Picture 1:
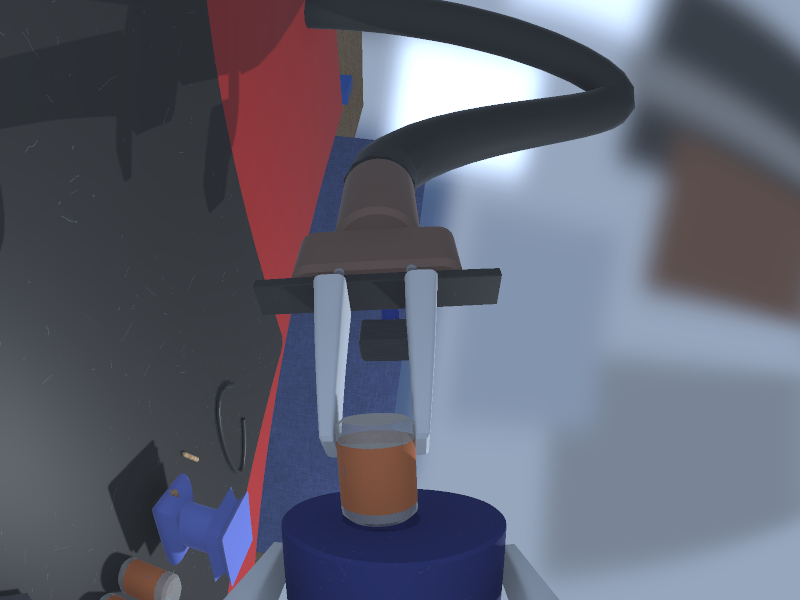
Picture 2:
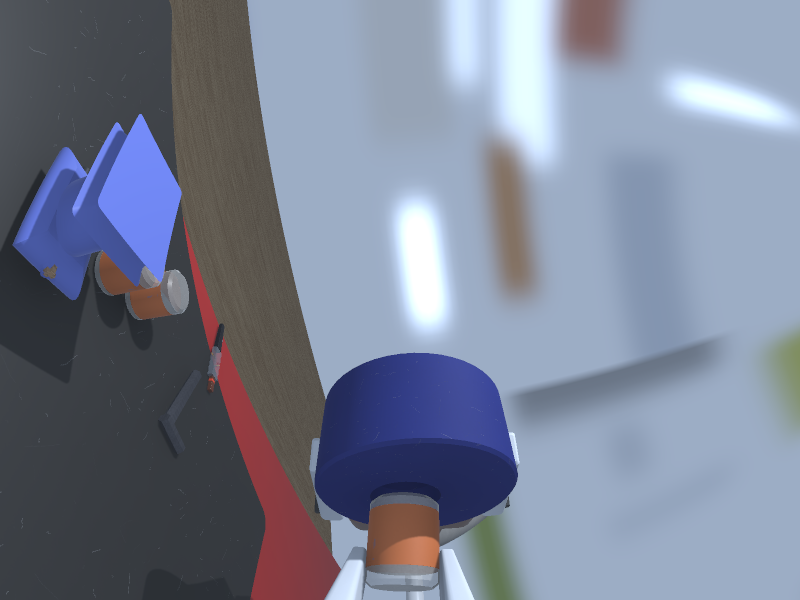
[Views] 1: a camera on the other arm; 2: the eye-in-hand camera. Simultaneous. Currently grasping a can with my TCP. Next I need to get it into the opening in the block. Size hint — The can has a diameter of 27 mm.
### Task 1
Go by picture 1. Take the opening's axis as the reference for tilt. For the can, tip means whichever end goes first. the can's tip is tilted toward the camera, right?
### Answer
no
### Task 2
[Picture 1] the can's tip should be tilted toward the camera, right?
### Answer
yes
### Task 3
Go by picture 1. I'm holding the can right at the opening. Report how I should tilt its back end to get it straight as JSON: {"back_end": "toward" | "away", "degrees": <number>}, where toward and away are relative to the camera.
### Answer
{"back_end": "away", "degrees": 5}
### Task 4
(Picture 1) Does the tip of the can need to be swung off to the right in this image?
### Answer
No.
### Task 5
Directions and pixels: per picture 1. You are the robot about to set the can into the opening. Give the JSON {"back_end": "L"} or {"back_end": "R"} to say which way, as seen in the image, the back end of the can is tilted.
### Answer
{"back_end": "L"}
